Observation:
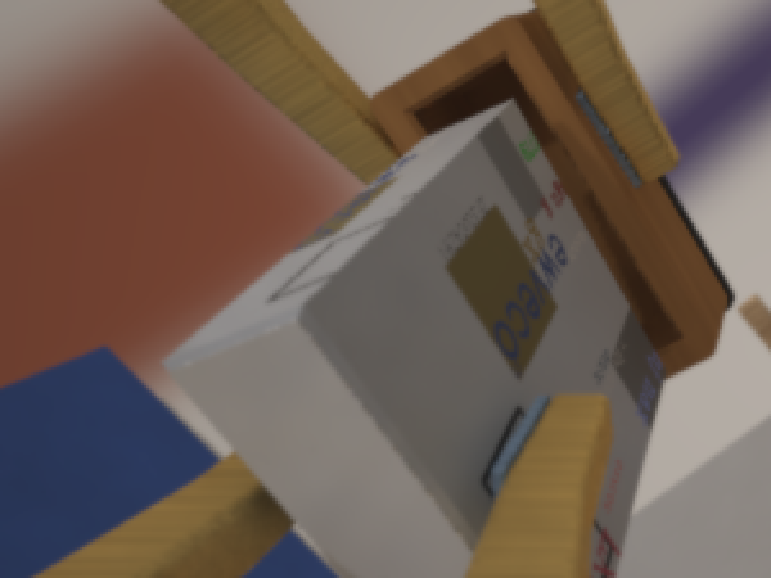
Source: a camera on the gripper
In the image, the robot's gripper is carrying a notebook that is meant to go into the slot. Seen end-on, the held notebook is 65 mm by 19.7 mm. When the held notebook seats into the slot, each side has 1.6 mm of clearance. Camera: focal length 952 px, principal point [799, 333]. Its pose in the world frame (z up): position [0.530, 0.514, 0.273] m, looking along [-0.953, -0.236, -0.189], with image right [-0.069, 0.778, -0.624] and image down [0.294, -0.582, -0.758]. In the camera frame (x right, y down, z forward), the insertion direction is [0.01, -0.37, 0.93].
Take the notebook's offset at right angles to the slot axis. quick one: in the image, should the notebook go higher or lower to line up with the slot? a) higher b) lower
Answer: a
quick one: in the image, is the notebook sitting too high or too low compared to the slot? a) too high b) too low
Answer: b
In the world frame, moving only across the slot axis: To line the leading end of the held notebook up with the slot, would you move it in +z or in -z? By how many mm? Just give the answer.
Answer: +z, 4.4 mm
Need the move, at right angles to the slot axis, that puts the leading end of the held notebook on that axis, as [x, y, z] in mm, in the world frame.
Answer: [0.4, 1.0, 4.4]
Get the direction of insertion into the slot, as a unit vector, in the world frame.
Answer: [-1.00, 0.00, 0.10]
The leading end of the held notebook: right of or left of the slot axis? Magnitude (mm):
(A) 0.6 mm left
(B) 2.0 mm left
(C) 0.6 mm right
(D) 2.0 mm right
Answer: D
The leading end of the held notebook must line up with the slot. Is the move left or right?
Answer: Left
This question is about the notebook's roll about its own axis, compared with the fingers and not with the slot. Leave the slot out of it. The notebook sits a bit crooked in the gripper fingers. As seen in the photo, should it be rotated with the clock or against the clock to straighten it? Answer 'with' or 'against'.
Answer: with
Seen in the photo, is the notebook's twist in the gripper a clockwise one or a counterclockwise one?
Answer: It's a counterclockwise twist.
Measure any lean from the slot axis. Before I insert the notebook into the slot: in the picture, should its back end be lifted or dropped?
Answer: Lifted
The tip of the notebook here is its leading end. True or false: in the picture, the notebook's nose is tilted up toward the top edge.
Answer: True
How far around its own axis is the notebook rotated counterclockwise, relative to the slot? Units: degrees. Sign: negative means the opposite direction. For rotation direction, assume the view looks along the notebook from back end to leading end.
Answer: -6
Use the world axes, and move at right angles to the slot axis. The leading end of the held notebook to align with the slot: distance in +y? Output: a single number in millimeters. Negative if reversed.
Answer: 1.0
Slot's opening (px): [551, 232]
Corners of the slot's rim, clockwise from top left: [410, 114], [504, 58], [680, 340], [592, 385]
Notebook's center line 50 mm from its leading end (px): [482, 388]
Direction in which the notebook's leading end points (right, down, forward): [0.01, -0.48, 0.88]
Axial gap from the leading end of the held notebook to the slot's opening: 6.4 mm
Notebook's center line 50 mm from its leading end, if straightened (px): [476, 352]
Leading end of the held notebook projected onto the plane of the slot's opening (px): [562, 250]
